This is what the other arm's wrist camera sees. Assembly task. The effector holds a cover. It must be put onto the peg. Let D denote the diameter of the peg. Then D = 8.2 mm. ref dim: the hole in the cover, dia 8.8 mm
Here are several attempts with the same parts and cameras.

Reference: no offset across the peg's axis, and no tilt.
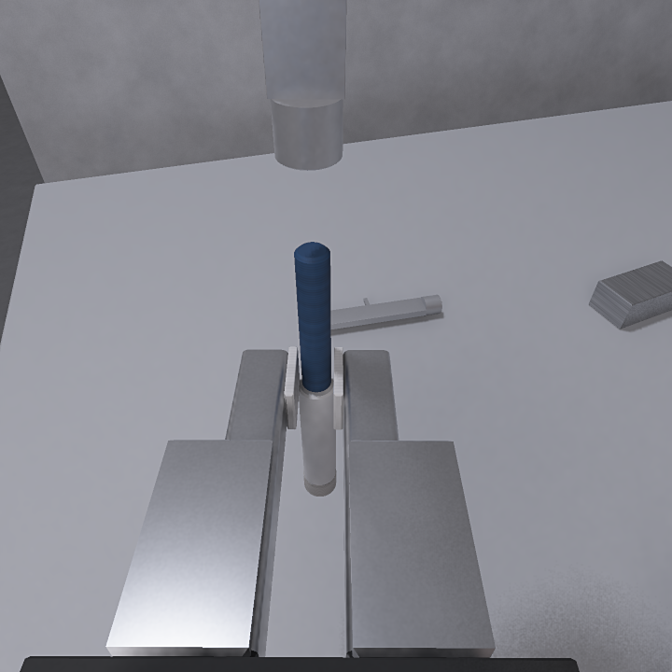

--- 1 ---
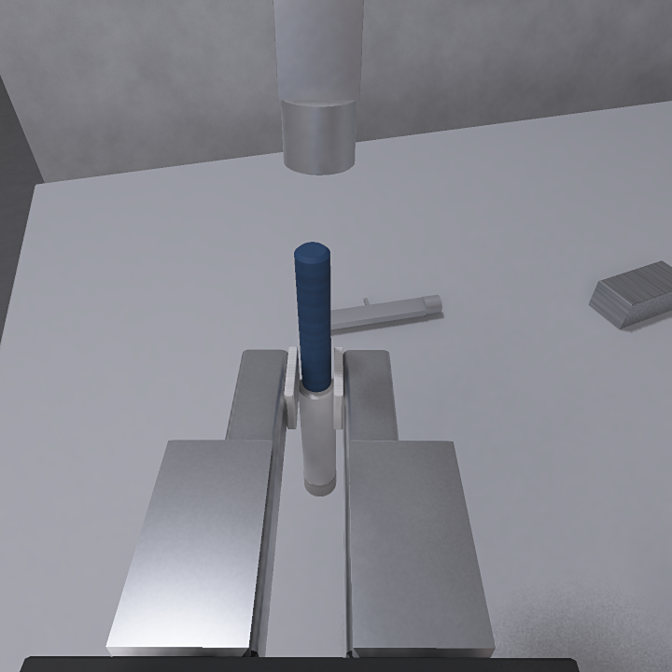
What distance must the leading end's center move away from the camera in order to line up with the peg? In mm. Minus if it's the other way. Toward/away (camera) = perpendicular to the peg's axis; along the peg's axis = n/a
5.6
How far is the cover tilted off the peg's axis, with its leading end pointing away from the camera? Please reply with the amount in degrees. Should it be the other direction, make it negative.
-6

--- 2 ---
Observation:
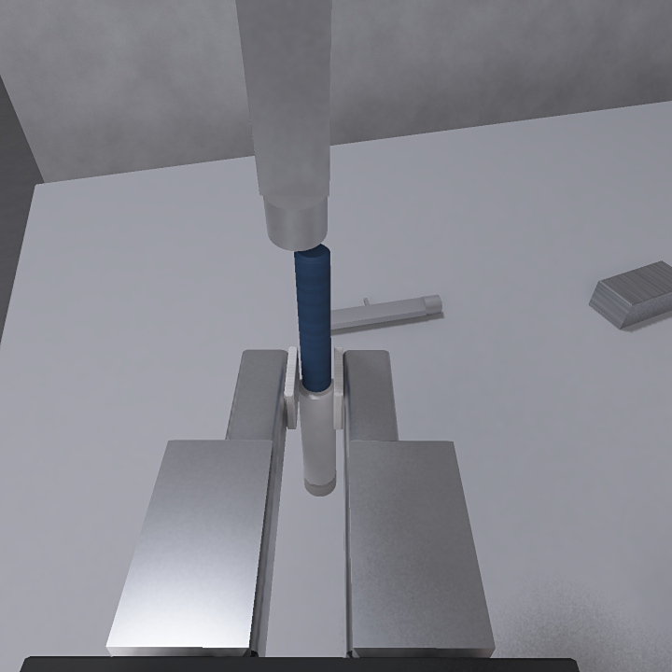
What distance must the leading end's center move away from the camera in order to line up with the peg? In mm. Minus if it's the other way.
-1.3
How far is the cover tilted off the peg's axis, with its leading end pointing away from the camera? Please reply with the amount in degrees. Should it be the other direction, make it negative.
11

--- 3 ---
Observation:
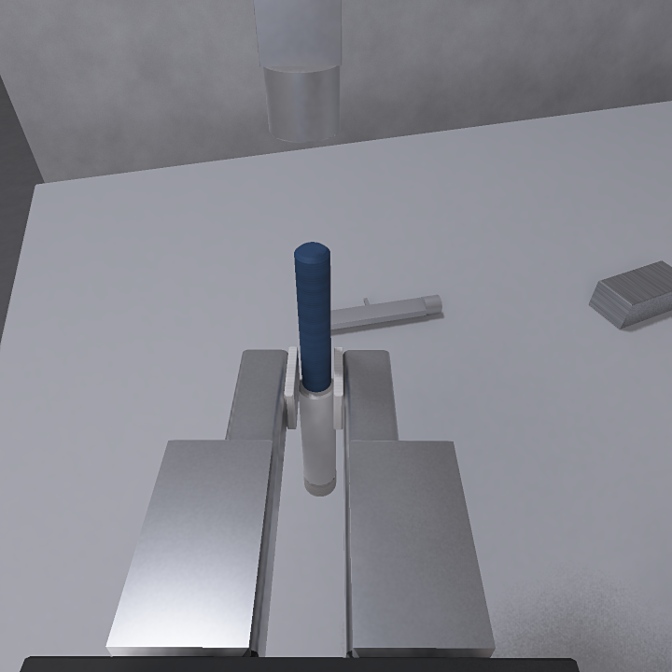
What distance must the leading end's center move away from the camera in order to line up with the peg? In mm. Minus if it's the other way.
1.3
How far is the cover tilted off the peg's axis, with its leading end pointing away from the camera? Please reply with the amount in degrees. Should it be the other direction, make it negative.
-2
